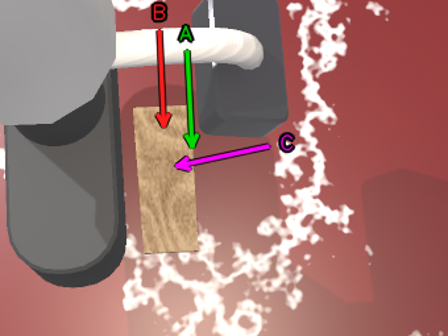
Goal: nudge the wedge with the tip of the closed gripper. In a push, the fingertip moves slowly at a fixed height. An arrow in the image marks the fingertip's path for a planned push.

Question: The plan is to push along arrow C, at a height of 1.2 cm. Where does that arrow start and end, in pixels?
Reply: From [268, 146] to [177, 165]

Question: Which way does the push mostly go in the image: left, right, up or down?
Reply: left

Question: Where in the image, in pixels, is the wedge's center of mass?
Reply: [166, 166]

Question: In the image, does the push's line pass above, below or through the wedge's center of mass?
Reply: Through it

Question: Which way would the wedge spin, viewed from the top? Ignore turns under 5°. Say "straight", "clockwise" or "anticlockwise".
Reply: straight
